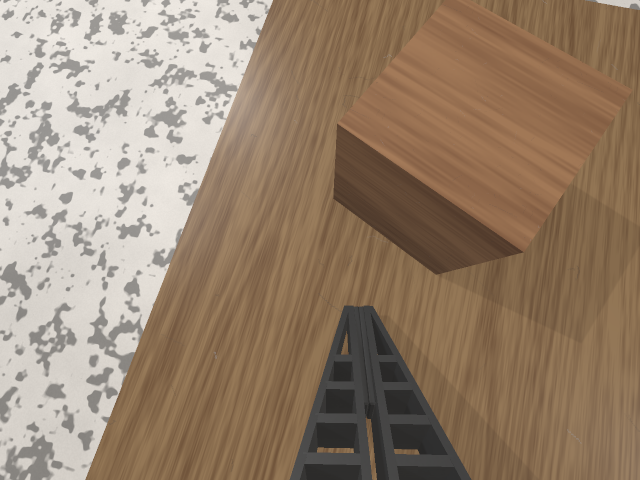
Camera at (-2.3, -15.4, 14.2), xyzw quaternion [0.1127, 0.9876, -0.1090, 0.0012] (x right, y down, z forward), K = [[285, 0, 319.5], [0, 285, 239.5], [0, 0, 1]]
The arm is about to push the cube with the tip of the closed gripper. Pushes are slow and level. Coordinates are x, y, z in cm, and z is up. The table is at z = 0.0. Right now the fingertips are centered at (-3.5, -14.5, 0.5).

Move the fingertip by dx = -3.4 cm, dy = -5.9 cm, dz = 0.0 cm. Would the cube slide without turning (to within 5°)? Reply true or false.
false
